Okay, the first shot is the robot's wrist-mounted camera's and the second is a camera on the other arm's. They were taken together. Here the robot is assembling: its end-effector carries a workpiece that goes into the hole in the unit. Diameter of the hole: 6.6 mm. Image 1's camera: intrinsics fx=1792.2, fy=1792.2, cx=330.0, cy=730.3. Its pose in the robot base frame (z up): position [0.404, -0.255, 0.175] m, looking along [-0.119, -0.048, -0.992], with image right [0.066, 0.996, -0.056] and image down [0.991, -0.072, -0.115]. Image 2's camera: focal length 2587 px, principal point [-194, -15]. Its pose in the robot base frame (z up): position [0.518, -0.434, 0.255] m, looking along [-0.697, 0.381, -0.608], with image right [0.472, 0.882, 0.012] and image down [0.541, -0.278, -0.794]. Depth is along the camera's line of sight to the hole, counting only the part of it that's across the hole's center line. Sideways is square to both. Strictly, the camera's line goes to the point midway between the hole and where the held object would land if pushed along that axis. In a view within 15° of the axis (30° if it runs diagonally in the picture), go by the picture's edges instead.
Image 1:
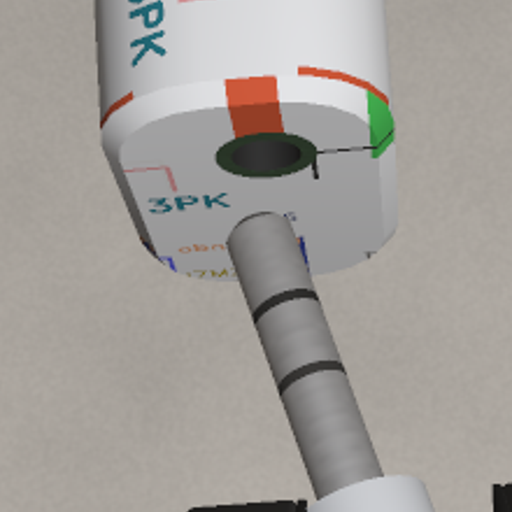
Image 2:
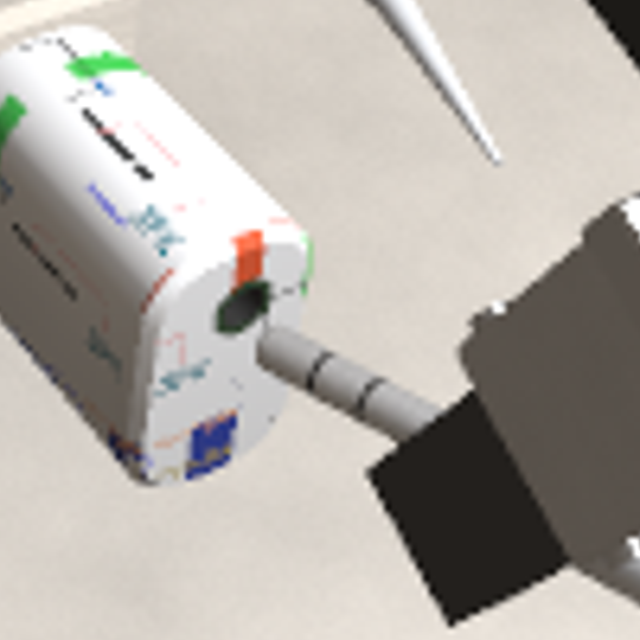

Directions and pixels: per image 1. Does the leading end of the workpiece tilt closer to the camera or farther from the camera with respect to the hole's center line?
farther
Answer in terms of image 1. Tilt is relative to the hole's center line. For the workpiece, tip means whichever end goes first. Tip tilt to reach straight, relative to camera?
9° toward the camera.
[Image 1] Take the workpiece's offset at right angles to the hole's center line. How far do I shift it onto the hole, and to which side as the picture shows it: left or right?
1 mm to the right
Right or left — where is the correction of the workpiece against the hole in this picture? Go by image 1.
Right
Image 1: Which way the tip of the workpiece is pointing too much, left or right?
It points too much to the left.
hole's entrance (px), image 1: [266, 155]
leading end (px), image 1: [255, 226]
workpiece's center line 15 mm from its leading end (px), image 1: [306, 365]
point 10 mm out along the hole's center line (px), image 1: [273, 258]
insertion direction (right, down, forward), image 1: [-0.07, -0.99, 0.12]
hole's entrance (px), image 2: [243, 307]
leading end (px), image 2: [265, 343]
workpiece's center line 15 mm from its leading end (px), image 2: [360, 394]
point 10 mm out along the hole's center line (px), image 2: [289, 355]
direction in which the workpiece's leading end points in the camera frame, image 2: [-0.68, -0.34, 0.65]
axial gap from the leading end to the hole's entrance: 7 mm
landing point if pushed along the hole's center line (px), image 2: [234, 310]
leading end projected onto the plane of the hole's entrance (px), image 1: [251, 156]
